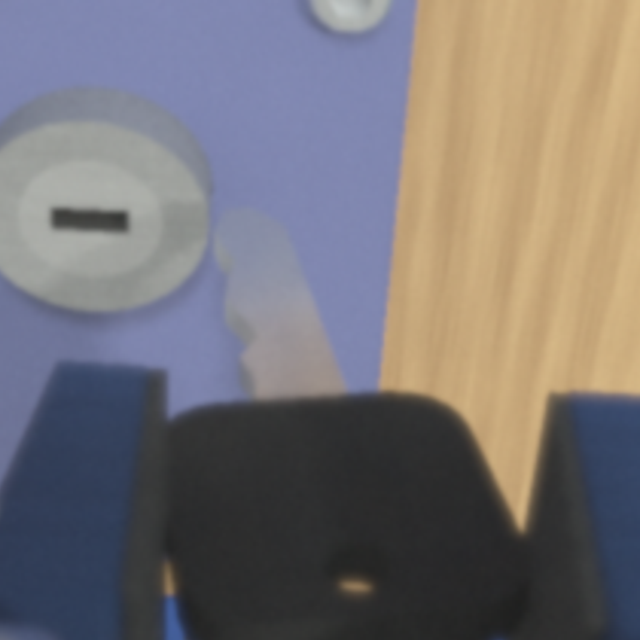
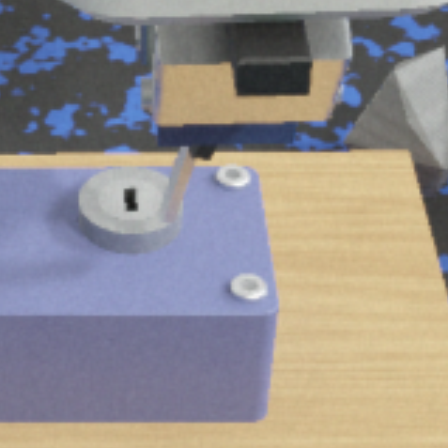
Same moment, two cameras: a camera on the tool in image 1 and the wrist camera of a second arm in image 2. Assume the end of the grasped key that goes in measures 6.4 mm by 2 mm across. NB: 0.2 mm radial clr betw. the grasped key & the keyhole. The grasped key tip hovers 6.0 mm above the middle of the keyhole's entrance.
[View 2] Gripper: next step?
Tilt the grasped key's rear end 10 deg left and 11 deg away from the camera, pivoting on its tip. Move the grasped key 7 mm left and 12 mm away from the camera. Then guide it straight in.
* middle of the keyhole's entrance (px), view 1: (90, 220)
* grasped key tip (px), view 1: (237, 219)
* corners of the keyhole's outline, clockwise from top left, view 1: (50, 206), (130, 210), (130, 233), (51, 229)
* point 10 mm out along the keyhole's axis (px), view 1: (74, 297)
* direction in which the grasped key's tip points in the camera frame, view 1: [-0.13, -0.36, 0.92]
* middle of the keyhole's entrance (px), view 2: (130, 199)
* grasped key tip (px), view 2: (164, 218)
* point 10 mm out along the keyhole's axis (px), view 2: (132, 159)
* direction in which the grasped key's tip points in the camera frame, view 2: [-0.10, 0.62, 0.78]
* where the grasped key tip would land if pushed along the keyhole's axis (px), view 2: (163, 242)
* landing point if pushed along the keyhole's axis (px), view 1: (240, 174)
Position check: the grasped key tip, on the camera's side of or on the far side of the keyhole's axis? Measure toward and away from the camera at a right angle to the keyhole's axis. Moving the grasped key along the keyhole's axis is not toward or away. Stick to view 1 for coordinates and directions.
camera's side
